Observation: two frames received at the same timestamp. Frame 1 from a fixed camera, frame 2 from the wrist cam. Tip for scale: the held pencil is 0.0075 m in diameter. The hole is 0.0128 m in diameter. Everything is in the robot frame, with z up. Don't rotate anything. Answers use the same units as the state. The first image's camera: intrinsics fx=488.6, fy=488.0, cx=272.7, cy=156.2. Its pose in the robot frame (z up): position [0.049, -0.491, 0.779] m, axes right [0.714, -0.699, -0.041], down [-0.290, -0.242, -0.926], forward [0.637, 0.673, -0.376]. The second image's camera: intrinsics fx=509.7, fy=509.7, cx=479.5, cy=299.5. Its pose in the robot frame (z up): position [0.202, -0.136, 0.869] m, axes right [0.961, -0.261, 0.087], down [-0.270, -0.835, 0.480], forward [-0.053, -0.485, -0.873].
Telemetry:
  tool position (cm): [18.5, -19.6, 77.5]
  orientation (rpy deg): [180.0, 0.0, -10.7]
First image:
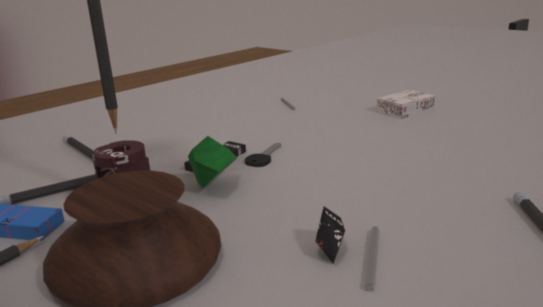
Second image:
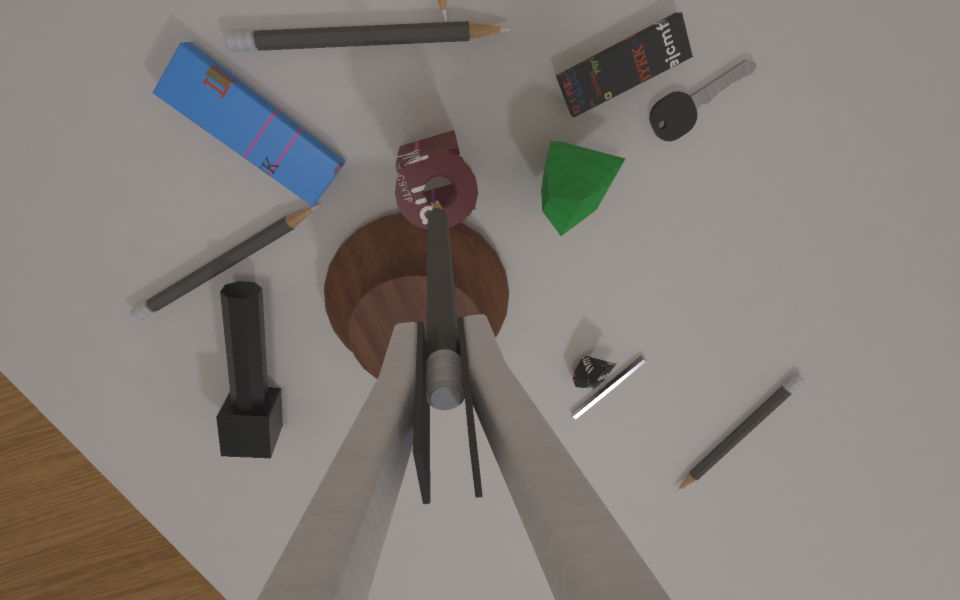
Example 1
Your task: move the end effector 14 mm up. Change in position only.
[0.0, 0.0, 1.4]
